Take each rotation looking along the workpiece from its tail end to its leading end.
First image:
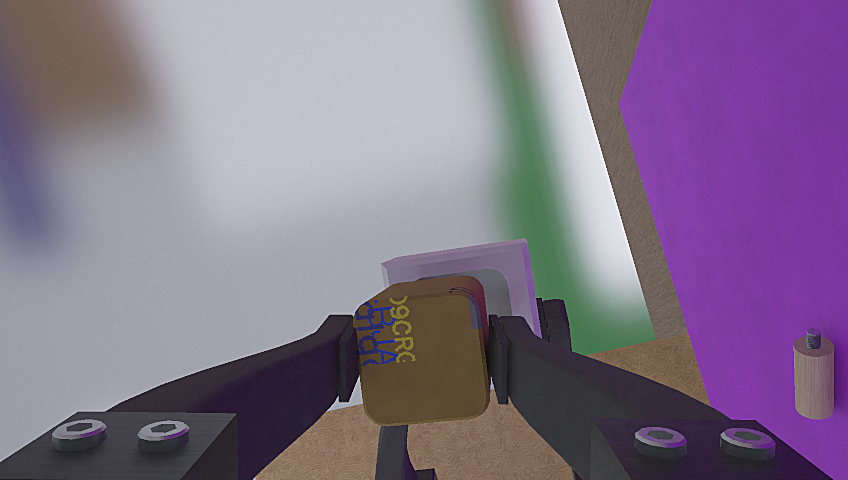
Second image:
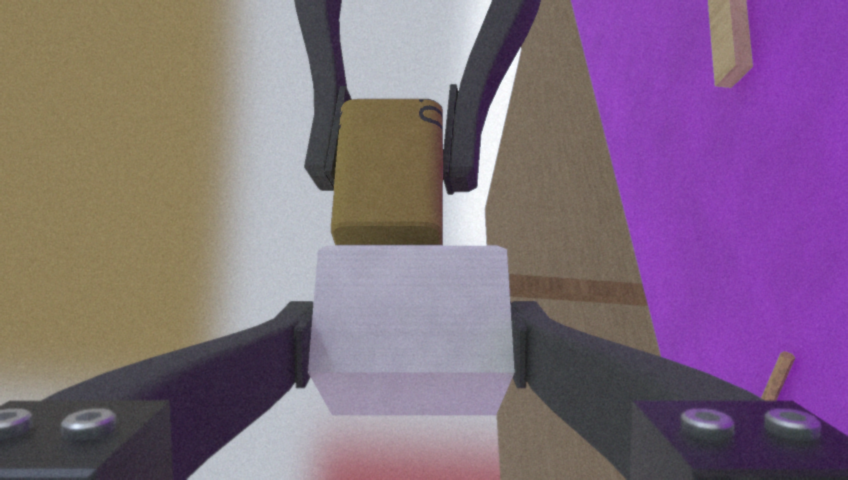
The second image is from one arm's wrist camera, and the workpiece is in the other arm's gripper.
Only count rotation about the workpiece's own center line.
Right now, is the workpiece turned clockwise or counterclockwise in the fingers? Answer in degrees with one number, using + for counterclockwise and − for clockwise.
7.4
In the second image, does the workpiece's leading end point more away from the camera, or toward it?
toward
